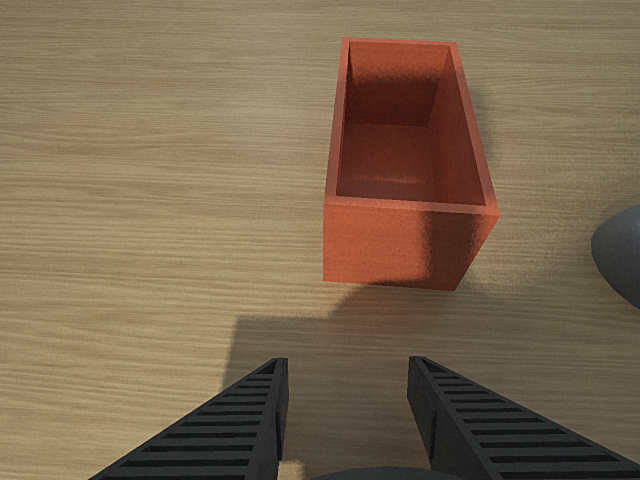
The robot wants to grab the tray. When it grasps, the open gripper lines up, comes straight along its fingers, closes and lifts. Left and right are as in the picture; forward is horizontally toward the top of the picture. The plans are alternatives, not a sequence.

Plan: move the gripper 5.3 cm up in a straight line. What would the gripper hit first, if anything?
Nothing

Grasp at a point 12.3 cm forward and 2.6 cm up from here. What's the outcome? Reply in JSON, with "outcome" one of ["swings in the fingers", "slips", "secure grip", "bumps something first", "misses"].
{"outcome": "secure grip"}

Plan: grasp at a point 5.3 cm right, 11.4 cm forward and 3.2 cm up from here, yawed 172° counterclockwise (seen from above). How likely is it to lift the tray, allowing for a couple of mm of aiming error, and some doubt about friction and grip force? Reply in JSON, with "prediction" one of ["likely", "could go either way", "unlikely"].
{"prediction": "likely"}
